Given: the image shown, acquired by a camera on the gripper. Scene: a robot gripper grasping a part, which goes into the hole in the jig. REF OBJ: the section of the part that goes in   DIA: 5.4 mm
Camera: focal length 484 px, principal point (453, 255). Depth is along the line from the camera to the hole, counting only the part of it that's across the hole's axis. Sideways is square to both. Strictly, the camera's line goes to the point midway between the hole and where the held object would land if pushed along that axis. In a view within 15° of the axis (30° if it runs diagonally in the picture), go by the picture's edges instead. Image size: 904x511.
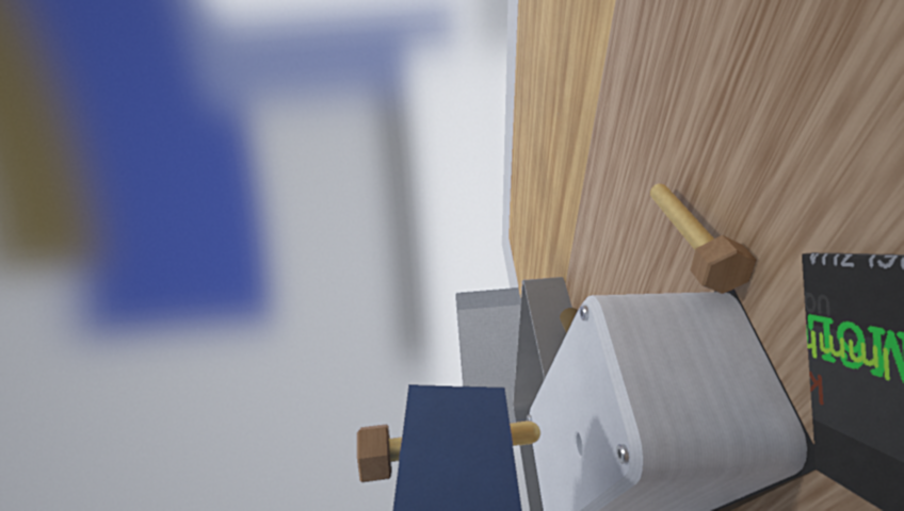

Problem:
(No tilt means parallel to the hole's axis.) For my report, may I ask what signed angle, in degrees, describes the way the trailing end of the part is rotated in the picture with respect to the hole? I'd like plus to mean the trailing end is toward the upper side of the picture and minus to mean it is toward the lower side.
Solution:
-4°
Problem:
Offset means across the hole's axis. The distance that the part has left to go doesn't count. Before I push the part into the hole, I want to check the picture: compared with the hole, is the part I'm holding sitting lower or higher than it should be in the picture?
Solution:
higher
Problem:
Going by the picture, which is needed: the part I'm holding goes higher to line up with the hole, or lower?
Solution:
lower
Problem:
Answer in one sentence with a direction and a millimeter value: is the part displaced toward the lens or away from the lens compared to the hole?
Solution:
It is displaced 13 mm toward the lens.
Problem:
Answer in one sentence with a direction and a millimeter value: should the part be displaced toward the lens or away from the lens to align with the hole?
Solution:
It should be displaced 13 mm away from the lens.
